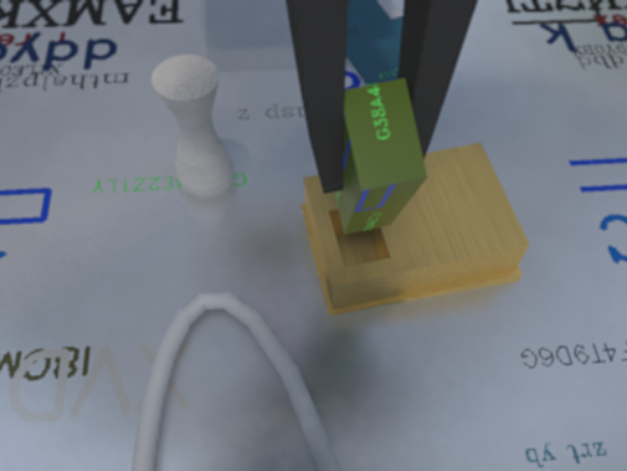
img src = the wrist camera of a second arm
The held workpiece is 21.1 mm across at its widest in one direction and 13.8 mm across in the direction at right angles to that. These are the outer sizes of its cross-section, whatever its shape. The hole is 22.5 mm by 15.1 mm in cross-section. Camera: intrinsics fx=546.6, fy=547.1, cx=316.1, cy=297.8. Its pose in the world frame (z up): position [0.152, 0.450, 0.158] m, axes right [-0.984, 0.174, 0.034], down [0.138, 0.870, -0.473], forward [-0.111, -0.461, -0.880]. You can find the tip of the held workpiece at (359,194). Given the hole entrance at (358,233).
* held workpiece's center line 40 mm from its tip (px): (377,147)
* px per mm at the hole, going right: 3.1
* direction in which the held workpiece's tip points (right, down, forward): [-0.02, 0.07, 1.00]
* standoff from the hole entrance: 20 mm
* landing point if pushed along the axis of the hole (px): (357,233)
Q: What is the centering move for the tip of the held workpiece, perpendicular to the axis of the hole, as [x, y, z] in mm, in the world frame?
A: [-0.4, 0.0, 0.0]
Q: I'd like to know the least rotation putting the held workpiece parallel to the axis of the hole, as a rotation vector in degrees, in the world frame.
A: [24, -1, -2]
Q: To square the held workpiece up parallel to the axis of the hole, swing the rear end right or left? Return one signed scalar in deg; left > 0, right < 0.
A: 5.0
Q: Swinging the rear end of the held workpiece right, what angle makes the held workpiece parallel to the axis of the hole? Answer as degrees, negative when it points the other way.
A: -5.0
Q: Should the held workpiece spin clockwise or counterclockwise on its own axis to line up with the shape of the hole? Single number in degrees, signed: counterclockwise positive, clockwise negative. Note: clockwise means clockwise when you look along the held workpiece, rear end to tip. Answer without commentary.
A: 0.8
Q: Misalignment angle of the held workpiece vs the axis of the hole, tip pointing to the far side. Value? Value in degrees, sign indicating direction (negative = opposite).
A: 23.2
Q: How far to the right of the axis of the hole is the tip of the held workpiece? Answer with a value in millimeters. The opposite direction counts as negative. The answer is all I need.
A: 0
